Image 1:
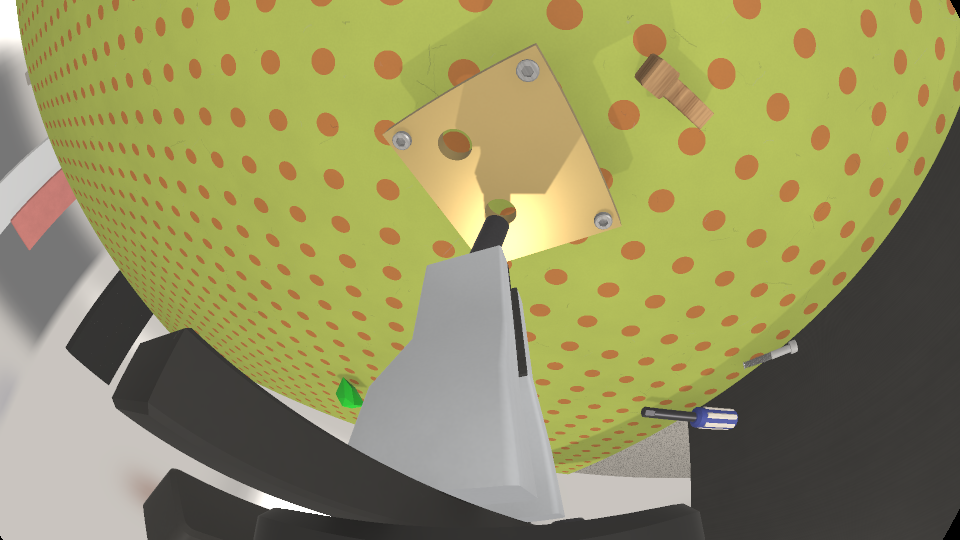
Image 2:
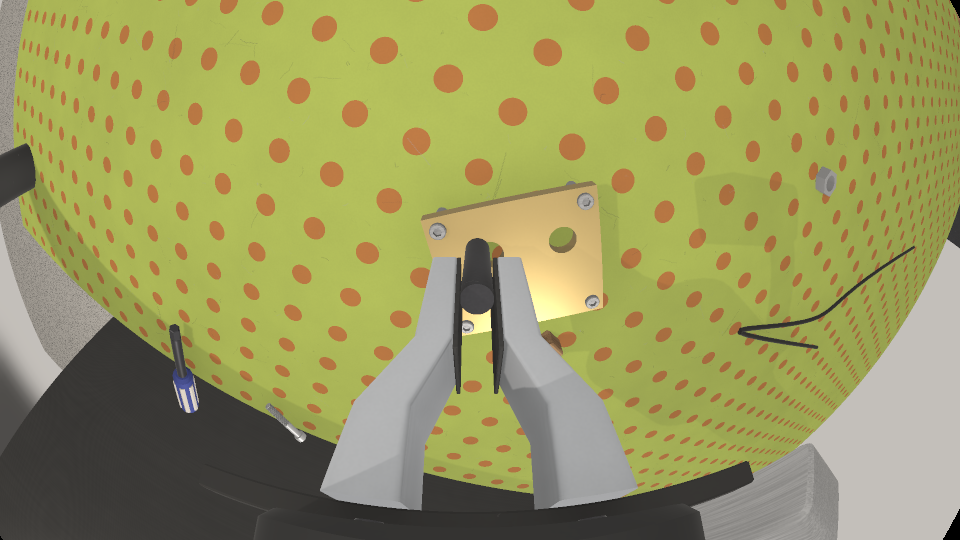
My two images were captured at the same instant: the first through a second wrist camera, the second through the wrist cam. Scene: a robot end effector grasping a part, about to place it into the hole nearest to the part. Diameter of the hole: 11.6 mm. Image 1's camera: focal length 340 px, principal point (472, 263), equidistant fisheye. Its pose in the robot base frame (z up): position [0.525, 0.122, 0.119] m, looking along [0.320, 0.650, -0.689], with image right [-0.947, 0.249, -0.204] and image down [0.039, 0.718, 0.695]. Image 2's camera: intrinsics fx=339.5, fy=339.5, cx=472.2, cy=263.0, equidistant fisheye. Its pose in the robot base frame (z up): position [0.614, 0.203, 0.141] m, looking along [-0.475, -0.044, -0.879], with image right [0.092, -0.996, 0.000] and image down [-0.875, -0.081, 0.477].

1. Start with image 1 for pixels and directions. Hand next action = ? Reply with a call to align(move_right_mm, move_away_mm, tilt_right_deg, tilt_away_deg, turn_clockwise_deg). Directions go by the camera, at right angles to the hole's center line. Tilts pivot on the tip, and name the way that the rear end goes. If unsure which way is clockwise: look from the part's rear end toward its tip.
align(0.2, -5.6, 7, -5, 0)
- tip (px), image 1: (496, 224)
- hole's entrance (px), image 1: (500, 212)
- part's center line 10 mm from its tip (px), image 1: (489, 242)
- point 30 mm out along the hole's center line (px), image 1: (486, 271)
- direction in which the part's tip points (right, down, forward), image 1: [0.32, -0.71, 0.62]
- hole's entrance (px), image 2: (489, 255)
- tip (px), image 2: (477, 249)
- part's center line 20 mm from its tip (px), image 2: (477, 268)
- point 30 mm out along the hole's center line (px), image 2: (493, 297)
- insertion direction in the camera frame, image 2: [0.00, -0.48, 0.88]
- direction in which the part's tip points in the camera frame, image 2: [0.02, -0.35, 0.94]
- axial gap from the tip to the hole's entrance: 0.8 mm
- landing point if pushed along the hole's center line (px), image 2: (477, 248)
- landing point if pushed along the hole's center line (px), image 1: (497, 223)
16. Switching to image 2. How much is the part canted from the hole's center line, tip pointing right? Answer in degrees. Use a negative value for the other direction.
0
